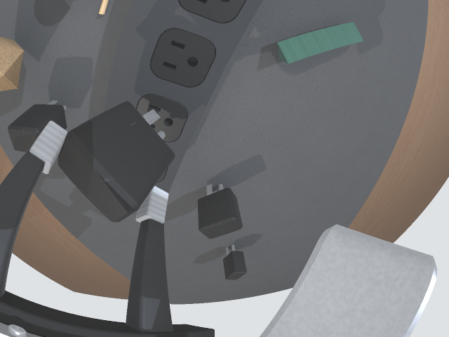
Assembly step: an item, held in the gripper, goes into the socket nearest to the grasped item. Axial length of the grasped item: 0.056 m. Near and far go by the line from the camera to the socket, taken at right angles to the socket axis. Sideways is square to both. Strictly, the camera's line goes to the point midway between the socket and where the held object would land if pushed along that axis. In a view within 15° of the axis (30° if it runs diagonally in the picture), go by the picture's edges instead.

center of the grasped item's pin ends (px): (155, 126)
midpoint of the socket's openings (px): (159, 119)
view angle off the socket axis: 28 degrees
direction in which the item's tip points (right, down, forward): [0.17, -0.54, 0.83]
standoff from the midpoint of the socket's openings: 9.8 mm
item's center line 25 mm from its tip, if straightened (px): (146, 152)
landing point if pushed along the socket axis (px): (158, 119)
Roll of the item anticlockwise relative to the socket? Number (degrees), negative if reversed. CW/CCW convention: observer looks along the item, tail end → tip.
-26
